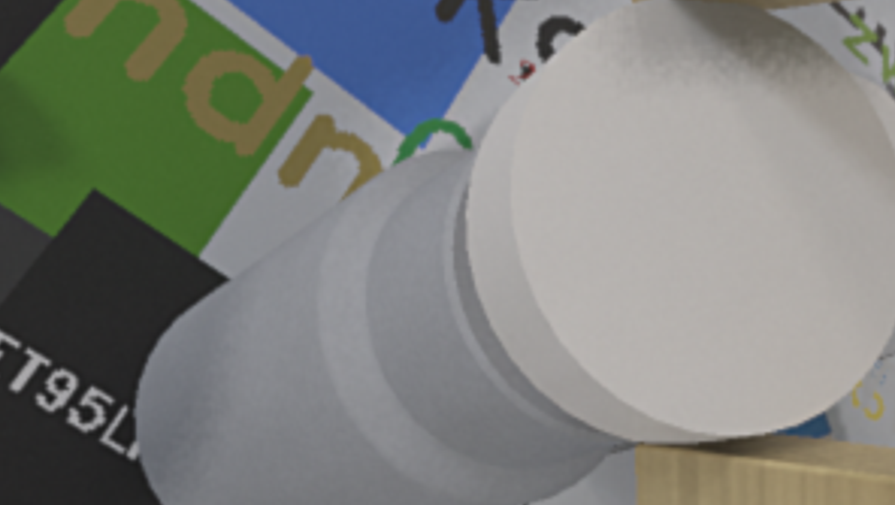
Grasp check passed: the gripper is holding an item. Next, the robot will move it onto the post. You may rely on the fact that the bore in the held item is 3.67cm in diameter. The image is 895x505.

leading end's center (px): (667, 236)
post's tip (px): (598, 272)
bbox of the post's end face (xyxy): [454, 121, 723, 432]
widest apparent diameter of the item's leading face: 414 px
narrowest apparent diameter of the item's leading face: 364 px
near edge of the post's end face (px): (472, 332)
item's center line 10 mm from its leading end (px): (715, 214)
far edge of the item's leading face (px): (820, 165)
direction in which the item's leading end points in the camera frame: [-0.48, 0.19, 0.85]
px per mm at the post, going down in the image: 9.7
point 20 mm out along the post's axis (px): (720, 215)
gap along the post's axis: 13.3 mm
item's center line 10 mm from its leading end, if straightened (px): (733, 205)
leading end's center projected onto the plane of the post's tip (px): (589, 273)
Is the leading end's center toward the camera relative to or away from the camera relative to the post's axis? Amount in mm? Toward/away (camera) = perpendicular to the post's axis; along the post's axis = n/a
toward, 1.1 mm
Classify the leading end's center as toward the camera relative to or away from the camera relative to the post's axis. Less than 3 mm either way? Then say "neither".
neither
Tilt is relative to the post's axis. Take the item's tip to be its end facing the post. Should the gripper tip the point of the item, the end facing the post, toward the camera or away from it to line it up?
Toward the camera
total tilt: 13 degrees
